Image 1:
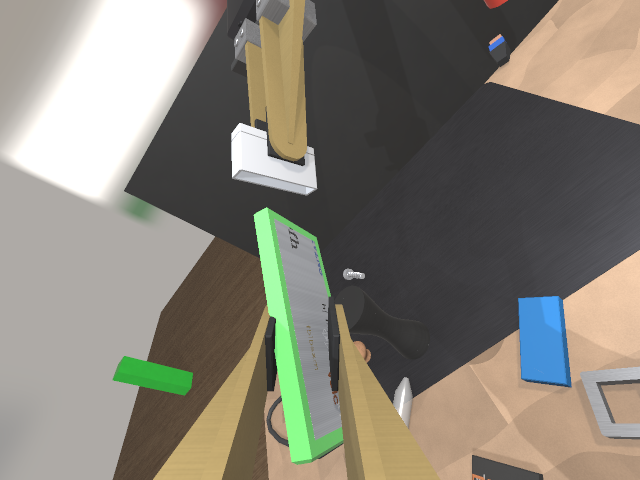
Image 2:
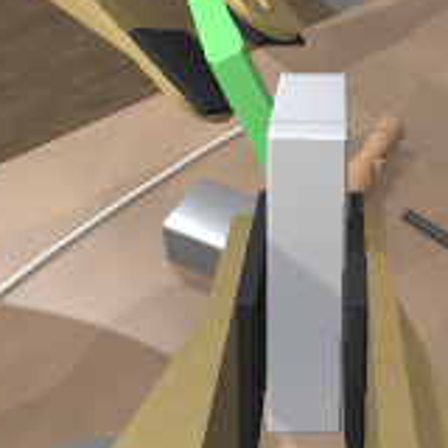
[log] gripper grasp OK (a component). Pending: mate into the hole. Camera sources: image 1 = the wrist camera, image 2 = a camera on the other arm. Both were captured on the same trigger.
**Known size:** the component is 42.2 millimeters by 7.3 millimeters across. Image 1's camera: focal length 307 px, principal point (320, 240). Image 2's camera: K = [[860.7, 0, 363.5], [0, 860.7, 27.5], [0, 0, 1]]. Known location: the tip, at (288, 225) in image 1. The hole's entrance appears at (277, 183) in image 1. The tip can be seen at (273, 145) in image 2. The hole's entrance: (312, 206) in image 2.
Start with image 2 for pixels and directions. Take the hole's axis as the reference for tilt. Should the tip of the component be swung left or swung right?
It should be swung left.
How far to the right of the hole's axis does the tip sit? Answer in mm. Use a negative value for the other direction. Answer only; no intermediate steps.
-8.2
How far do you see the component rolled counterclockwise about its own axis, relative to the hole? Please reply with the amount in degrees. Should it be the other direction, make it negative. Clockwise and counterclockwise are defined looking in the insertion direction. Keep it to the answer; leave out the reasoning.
-25
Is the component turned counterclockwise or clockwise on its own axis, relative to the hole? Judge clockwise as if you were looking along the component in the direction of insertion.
Clockwise
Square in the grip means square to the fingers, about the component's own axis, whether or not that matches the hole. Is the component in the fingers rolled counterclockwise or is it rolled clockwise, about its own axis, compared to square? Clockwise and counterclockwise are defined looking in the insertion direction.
Counterclockwise
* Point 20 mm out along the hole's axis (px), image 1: (279, 219)
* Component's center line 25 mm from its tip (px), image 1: (297, 273)
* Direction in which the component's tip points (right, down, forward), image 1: [-0.22, -0.87, 0.43]
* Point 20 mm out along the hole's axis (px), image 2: (315, 158)
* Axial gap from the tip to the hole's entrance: 25.5 mm
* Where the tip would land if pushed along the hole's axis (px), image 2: (261, 205)
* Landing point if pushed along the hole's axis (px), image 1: (285, 177)
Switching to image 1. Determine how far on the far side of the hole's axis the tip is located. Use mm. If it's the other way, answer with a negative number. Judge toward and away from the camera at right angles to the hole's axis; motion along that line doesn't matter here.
-7.0
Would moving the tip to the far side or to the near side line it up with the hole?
Far side
